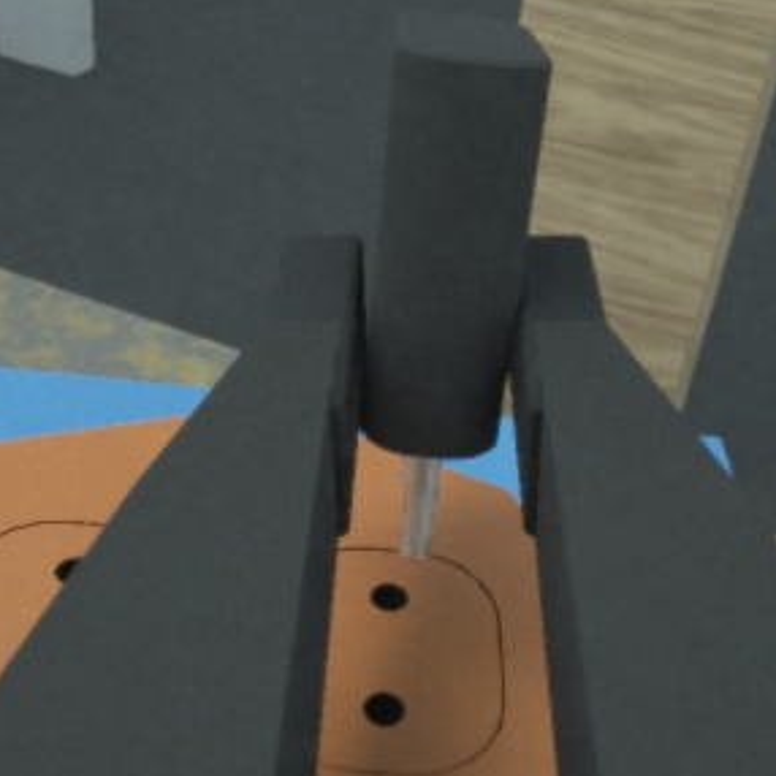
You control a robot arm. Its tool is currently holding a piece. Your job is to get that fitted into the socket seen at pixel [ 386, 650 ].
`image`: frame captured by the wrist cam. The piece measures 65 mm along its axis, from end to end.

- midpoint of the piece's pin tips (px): (413, 515)
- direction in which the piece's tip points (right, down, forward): [-0.12, 0.92, 0.37]
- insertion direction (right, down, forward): [-0.13, 0.83, 0.54]
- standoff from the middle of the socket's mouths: 9 mm
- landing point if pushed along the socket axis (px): (405, 565)
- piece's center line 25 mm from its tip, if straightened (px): (435, 366)
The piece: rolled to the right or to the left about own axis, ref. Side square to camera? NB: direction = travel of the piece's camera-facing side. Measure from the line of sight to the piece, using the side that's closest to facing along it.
right
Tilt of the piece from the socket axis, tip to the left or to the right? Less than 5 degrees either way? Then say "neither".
neither
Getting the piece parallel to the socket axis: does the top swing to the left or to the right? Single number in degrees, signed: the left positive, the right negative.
-1
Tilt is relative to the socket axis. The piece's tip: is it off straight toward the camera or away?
Toward, by 11°.
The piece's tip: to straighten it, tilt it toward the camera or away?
Away, by 11°.
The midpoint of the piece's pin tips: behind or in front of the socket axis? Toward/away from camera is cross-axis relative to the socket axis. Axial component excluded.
behind
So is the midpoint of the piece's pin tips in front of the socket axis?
no
